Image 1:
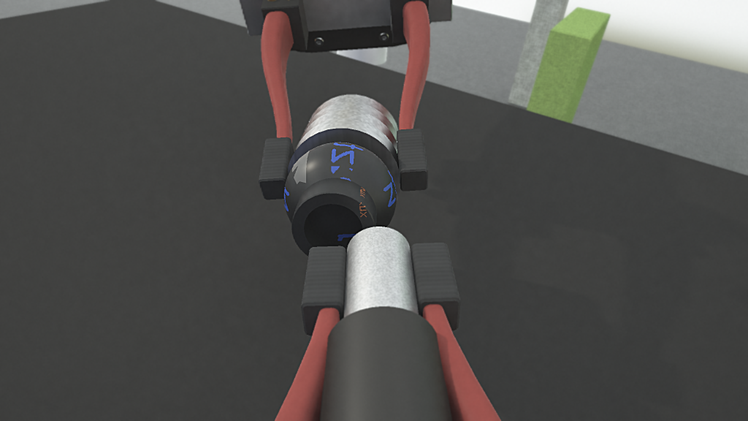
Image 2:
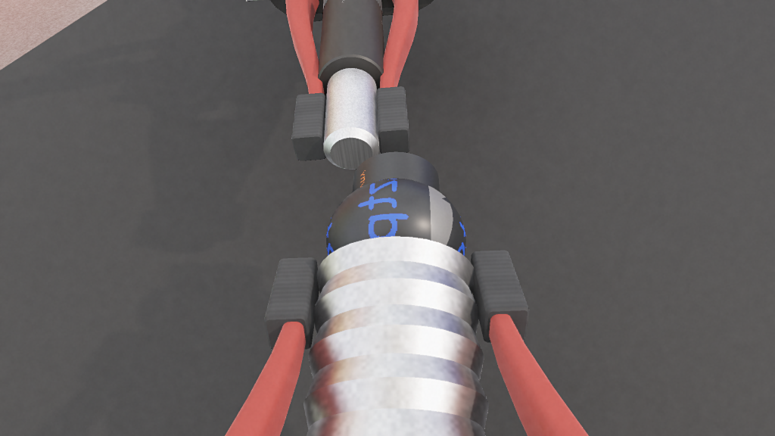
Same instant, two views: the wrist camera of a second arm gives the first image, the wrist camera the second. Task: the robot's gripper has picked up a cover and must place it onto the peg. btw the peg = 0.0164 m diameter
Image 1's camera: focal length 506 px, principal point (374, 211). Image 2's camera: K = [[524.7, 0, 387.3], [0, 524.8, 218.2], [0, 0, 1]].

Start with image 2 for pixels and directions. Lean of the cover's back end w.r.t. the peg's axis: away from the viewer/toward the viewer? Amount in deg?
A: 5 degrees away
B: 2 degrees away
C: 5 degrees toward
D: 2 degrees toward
A

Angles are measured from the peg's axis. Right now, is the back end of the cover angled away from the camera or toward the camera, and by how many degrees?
Away from the camera, 5 degrees

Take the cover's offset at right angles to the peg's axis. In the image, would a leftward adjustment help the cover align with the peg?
Yes

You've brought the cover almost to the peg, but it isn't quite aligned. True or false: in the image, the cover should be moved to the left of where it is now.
True

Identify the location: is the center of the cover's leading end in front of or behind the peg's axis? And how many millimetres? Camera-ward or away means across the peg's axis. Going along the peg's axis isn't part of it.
behind, 0.6 mm

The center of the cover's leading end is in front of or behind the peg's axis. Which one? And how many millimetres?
behind, 0.6 mm
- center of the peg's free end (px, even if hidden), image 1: (378, 248)
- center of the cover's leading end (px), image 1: (333, 230)
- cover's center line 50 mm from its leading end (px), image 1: (348, 162)
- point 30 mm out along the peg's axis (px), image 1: (375, 190)
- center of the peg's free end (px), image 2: (351, 153)
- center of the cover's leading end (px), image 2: (396, 180)
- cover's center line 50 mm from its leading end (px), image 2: (395, 352)
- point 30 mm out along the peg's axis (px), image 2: (350, 233)
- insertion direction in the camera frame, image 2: [-0.04, -0.75, 0.66]
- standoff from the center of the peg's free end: 11.0 mm
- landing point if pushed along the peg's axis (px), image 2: (394, 154)
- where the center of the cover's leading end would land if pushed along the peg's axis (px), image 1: (331, 254)
